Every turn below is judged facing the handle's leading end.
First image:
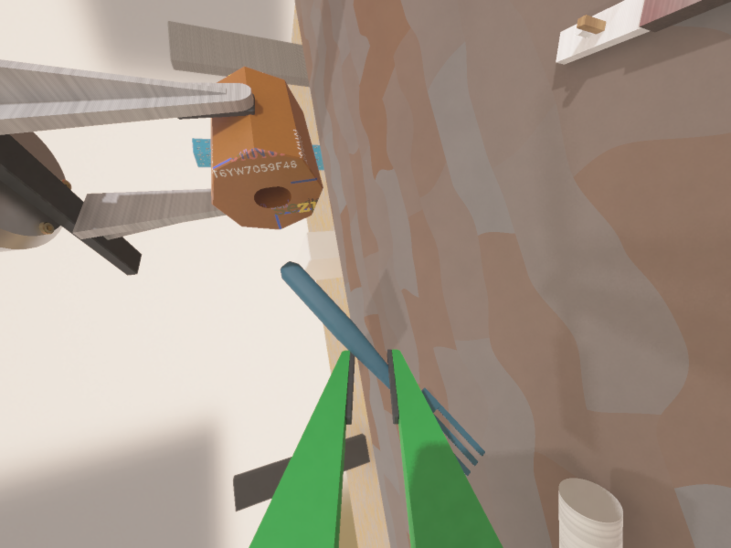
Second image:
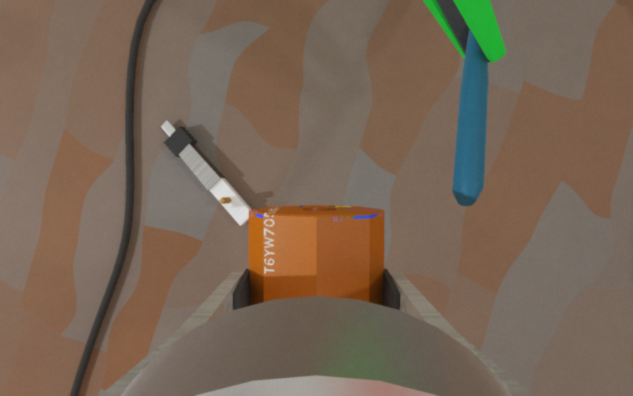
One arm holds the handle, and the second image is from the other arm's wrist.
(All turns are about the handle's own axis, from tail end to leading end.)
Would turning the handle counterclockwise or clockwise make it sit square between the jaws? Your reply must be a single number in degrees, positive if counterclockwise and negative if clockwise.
-9.8
